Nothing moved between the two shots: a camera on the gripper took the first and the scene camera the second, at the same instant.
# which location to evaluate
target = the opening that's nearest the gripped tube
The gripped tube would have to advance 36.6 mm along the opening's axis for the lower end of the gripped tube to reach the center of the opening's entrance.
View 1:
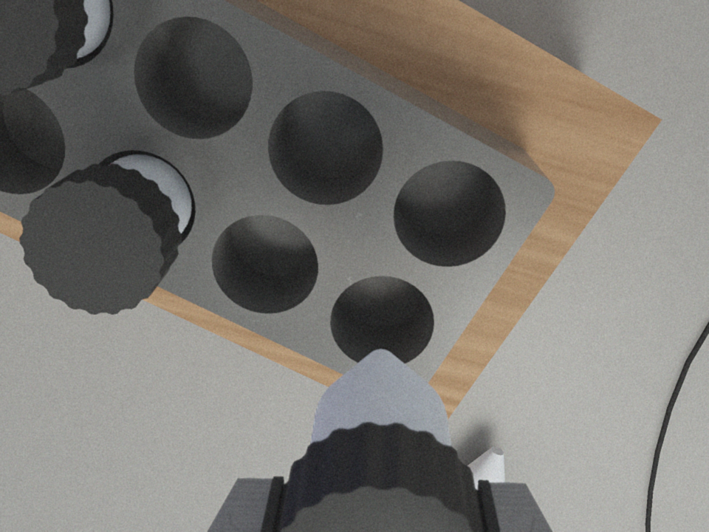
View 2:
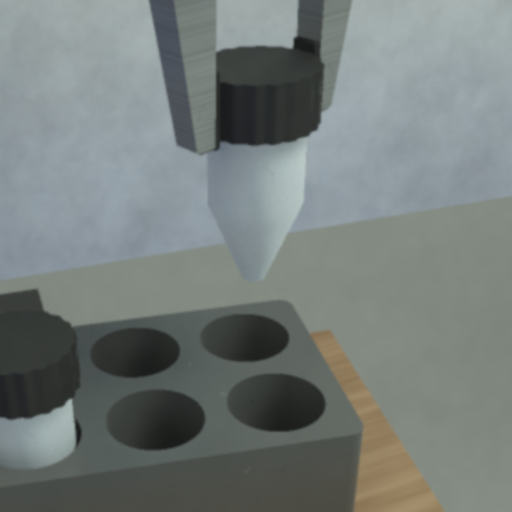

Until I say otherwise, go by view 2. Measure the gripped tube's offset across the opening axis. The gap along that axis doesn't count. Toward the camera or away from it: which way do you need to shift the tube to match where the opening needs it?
Toward
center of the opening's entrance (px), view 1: (382, 323)
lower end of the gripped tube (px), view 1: (381, 361)
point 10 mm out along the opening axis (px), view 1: (382, 341)
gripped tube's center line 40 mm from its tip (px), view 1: (380, 491)
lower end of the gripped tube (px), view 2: (253, 275)
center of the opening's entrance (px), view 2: (275, 401)
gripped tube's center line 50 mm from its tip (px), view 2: (257, 91)
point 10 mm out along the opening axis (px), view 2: (277, 372)
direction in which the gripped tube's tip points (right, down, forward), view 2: [0.04, 0.81, 0.58]
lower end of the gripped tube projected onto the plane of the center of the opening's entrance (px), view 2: (250, 386)
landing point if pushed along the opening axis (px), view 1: (381, 289)
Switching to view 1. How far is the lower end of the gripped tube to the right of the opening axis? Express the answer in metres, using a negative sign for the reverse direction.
-0.0002
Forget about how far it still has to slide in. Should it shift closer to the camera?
No
